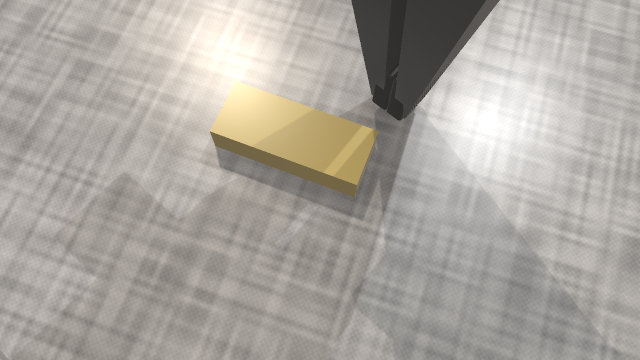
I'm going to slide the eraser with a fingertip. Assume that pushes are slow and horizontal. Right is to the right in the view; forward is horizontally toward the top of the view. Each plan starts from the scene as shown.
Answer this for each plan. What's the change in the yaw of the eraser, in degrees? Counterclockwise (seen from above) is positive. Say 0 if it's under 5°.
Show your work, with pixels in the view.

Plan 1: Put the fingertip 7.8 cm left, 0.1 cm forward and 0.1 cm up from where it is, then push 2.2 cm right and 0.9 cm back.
Center of mass: (294, 138)
Path: (172, 92) to (235, 115)
Looking along the push, its line passes 0.1 cm left of the center of mass.
That leaves almost no lever to turn it.
Answer: 0

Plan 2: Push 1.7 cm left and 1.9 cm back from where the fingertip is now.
Center of mass: (294, 138)
Path: (397, 98) to (350, 148)
Looking along the push, its line passes 1.6 cm left of the center of mass.
Pushing on the left turns it clockwise.
Answer: -22
